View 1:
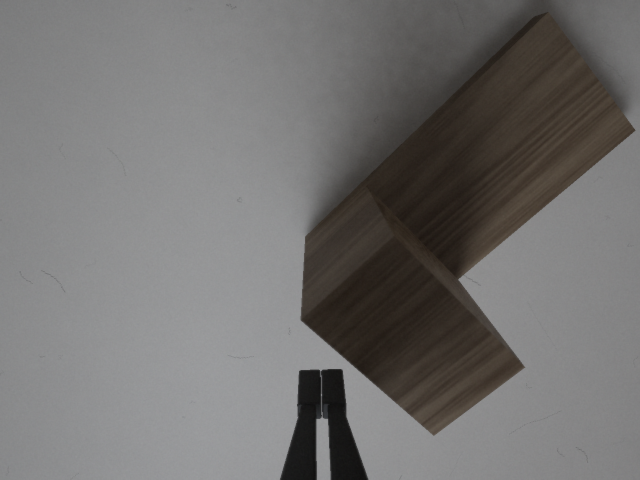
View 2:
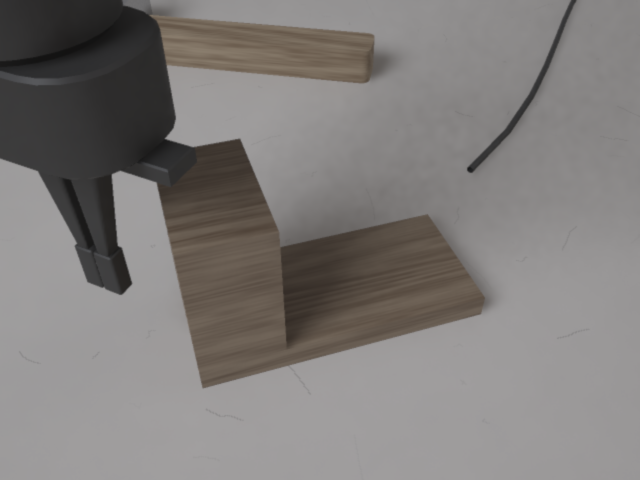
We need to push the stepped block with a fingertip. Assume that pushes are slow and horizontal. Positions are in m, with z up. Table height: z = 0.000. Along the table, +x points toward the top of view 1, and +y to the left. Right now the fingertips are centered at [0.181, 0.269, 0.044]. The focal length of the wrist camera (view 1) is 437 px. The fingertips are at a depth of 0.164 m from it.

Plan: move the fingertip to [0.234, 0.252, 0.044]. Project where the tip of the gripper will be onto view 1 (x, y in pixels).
[372, 243]

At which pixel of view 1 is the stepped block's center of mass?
[422, 251]

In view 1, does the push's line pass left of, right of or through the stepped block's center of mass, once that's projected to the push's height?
Left of it

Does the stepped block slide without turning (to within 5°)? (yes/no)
no
